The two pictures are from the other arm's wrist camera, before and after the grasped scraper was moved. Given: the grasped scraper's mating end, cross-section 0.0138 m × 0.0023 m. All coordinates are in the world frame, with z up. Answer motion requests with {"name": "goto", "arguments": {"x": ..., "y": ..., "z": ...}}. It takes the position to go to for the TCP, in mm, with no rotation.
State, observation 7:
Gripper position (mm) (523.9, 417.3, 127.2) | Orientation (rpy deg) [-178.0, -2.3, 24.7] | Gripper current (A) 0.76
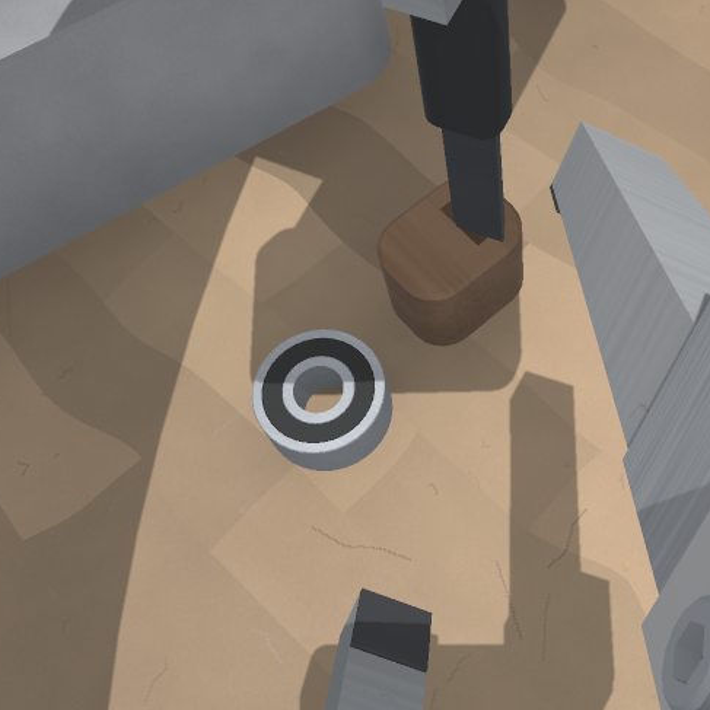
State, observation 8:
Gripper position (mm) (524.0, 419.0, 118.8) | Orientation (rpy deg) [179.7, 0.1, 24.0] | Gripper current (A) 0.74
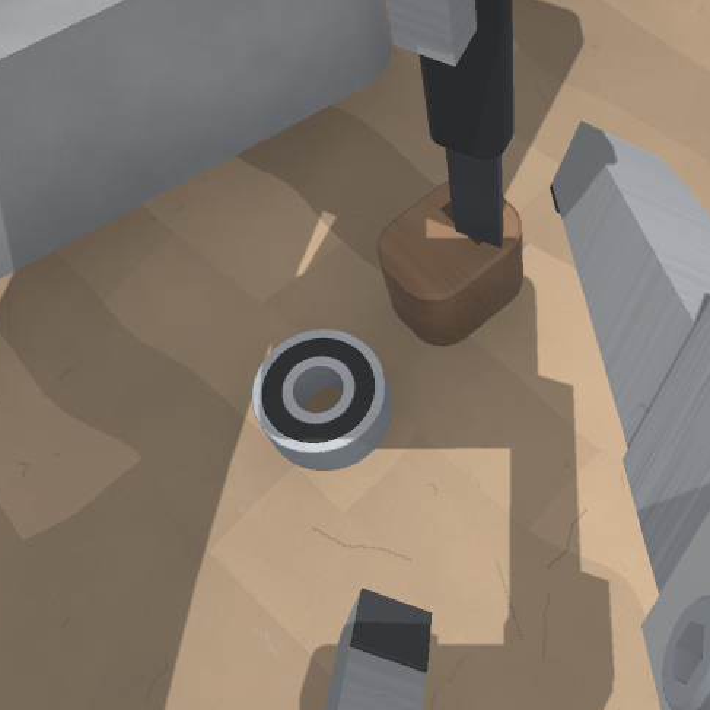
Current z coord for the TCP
118.8
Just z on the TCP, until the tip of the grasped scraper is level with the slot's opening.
{"name": "goto", "arguments": {"x": 524.0, "y": 419.0, "z": 118.6}}
